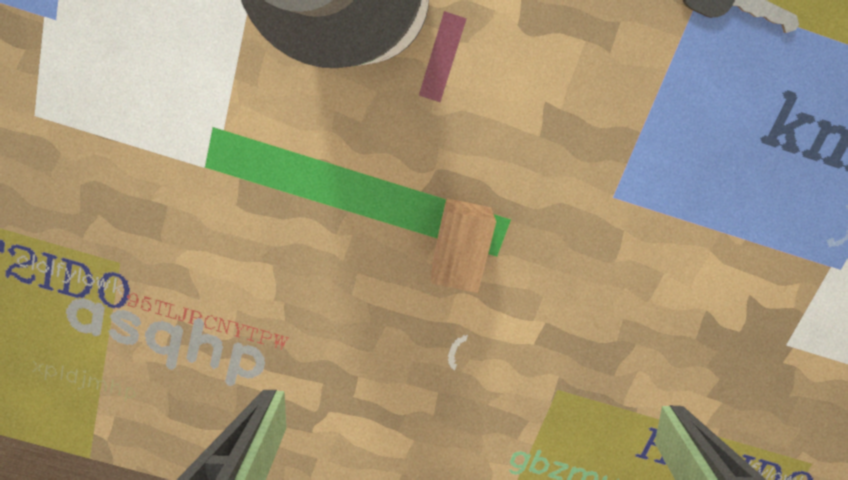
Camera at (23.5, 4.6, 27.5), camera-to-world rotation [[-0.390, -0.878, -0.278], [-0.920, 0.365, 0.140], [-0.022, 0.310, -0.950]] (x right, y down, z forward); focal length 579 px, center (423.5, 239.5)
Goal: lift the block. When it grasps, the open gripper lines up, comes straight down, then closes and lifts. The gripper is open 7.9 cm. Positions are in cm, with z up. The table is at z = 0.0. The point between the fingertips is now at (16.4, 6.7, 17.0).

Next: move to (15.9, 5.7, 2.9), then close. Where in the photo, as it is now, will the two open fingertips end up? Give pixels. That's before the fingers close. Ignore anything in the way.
(391, 223) and (569, 230)

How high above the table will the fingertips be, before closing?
2.9 cm

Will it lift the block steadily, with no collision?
No.

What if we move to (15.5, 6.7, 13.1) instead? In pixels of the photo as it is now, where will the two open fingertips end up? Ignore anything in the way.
(333, 351) and (615, 361)

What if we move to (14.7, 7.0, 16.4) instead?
(314, 456) and (657, 470)
